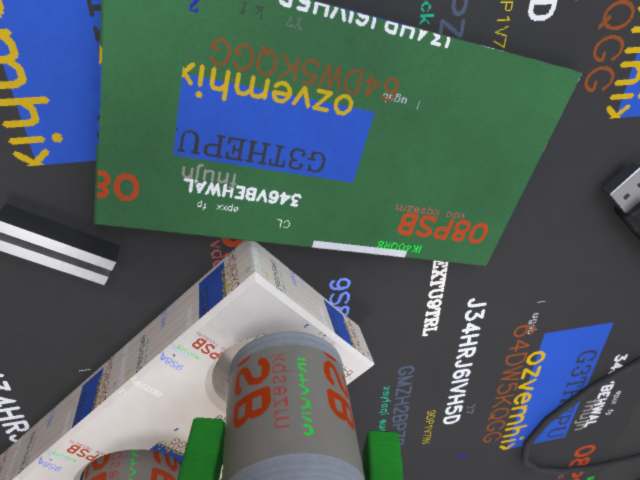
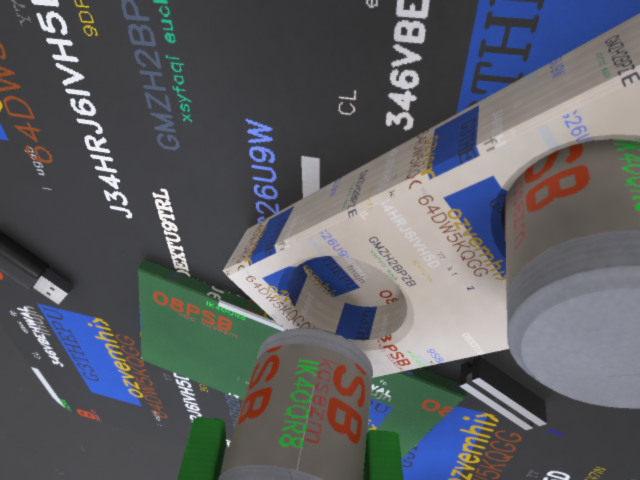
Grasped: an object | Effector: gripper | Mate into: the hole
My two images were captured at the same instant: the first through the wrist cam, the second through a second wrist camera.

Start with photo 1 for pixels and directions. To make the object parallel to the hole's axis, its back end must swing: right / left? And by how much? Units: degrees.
6 deg right

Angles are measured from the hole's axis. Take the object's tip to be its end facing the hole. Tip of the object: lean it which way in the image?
Left

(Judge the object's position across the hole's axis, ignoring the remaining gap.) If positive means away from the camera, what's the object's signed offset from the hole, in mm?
-13.0 mm

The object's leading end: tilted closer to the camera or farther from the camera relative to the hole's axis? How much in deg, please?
1 deg closer

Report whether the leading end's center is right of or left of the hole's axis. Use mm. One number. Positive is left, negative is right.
-6.1

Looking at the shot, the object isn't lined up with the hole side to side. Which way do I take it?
Left
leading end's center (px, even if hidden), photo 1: (286, 366)
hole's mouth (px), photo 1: (266, 379)
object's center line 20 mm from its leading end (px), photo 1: (290, 431)
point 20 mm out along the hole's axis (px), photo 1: (275, 436)
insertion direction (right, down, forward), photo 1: [-0.20, -0.52, 0.83]
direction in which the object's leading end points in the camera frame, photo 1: [-0.10, -0.54, 0.83]
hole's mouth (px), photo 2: (343, 306)
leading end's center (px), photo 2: (316, 359)
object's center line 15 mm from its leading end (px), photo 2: (305, 410)
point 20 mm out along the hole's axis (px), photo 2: (323, 371)
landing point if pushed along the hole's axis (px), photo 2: (324, 333)
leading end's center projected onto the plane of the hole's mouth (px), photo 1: (281, 344)
